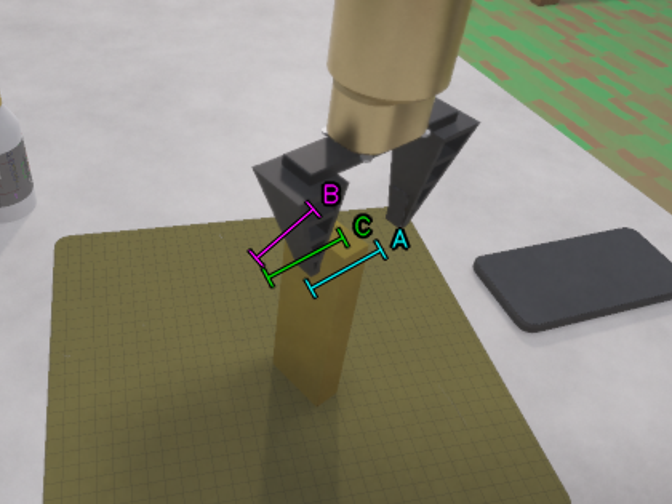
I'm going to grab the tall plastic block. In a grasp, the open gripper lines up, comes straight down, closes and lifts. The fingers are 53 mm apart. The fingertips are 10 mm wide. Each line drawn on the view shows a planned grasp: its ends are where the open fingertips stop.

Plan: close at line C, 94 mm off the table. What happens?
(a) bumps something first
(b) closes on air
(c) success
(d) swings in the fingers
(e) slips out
c
